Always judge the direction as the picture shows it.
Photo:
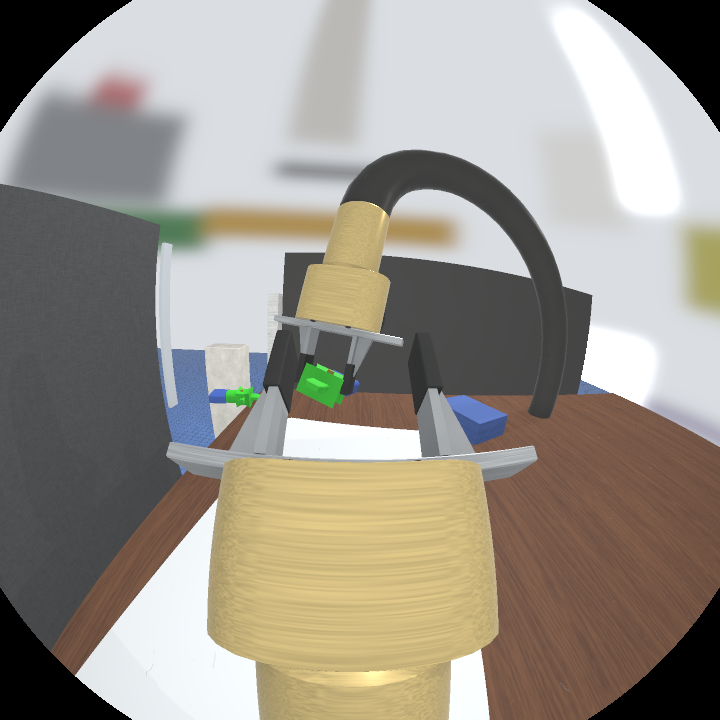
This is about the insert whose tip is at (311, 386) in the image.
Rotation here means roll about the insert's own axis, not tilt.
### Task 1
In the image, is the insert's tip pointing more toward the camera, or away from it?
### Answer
Toward

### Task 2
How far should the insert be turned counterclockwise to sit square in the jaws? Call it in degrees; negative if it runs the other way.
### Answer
10.8

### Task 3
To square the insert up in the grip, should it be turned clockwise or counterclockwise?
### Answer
Counterclockwise
